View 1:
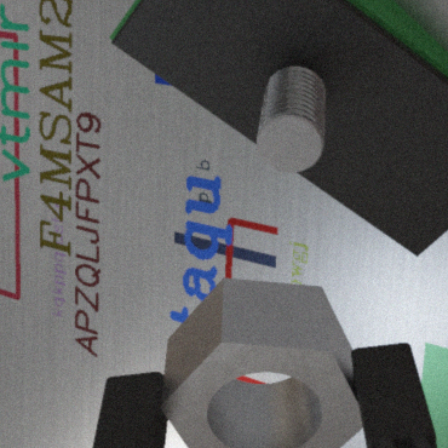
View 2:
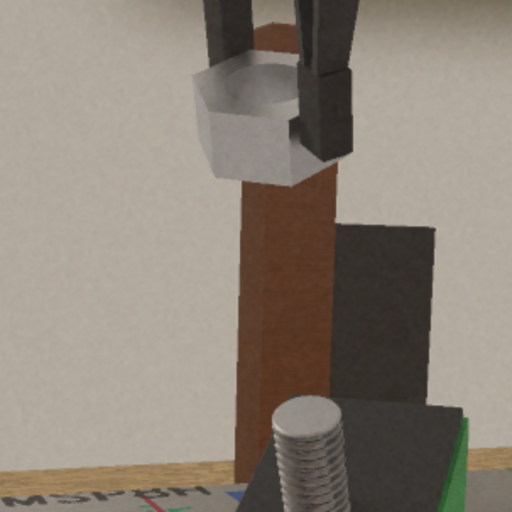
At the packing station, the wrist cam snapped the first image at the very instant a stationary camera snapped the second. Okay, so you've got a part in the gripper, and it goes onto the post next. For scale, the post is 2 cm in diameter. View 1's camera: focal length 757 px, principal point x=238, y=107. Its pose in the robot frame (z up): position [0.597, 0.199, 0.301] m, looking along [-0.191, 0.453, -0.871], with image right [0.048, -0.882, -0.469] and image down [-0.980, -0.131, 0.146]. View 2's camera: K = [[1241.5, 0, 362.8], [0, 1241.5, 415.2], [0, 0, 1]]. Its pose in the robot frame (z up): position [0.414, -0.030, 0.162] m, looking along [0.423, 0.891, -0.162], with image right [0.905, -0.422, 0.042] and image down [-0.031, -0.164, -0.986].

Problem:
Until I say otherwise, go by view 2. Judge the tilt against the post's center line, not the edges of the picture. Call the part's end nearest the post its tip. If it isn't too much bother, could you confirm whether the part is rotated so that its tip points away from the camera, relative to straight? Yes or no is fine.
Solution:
Yes

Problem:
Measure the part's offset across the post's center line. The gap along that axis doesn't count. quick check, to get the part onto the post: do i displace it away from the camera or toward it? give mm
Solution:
toward the camera, 1.0 mm

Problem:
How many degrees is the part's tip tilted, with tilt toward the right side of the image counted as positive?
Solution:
-3.1°

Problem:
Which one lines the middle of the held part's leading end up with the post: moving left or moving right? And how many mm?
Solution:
right, 0.6 mm
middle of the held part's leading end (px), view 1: x=262, y=345
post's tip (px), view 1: x=289, y=145
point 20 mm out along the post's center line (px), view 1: x=285, y=183
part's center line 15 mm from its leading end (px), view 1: x=264, y=406
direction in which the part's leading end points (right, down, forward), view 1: [0.00, -0.44, 0.90]
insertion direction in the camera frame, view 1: [0.11, -0.46, 0.88]
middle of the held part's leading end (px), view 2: x=272, y=148
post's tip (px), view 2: x=306, y=414
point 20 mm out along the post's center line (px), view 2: x=299, y=354
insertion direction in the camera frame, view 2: [0.07, 0.81, 0.58]
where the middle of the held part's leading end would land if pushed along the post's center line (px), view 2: x=303, y=412
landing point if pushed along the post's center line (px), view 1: x=285, y=145

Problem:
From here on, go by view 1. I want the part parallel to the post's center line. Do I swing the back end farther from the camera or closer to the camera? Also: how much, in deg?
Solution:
farther, 1.7°

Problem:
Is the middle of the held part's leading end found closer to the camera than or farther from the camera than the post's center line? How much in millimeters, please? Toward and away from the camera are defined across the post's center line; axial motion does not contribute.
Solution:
farther, 0.3 mm
